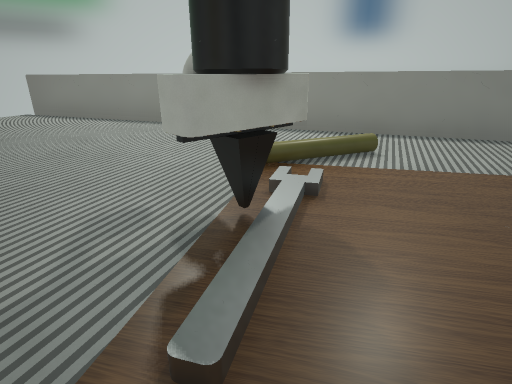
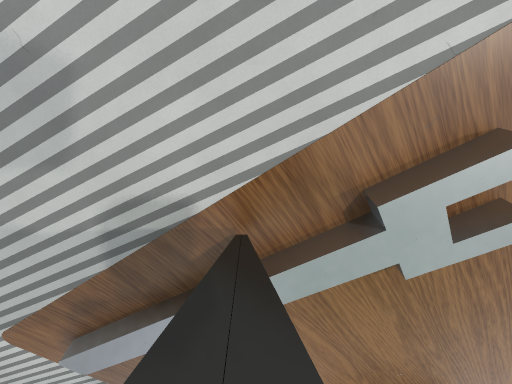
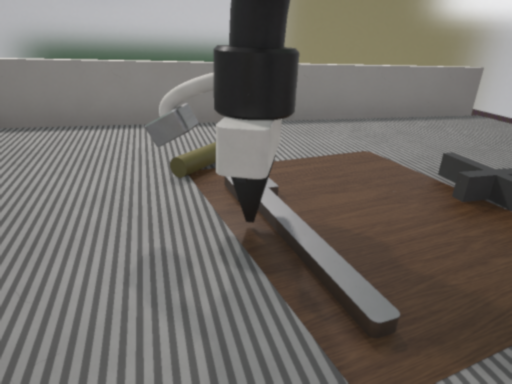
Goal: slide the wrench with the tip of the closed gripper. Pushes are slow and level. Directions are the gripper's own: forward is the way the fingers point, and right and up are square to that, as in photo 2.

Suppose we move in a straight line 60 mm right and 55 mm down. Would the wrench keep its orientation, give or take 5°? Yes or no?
No
